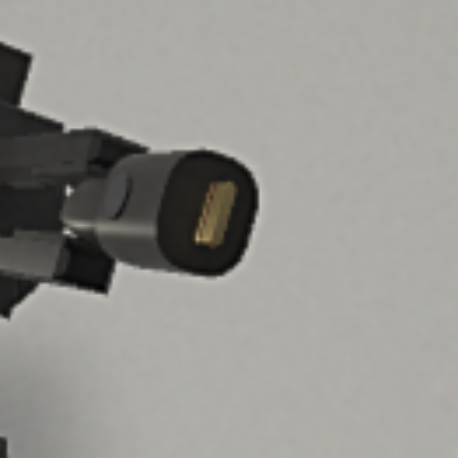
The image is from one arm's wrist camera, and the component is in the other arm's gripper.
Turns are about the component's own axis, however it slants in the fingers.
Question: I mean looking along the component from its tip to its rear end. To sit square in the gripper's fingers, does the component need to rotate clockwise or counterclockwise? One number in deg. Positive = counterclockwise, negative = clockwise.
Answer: 0
